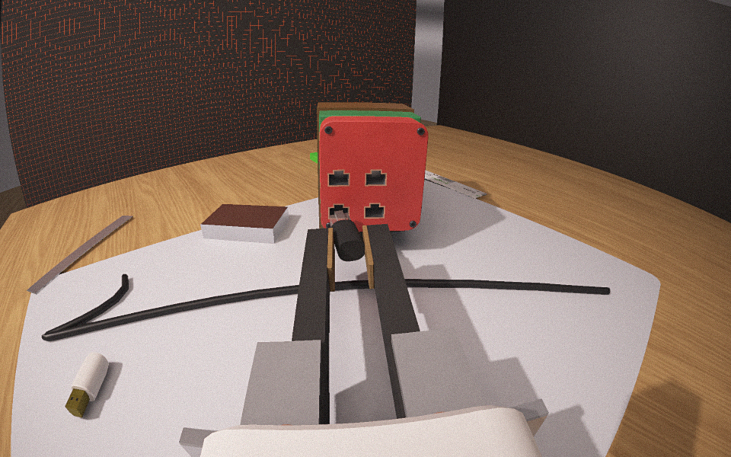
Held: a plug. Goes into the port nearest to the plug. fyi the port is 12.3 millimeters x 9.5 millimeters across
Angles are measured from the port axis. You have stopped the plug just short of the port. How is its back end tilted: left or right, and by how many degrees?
Right, 7°
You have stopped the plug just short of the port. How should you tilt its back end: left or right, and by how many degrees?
Left, 7°
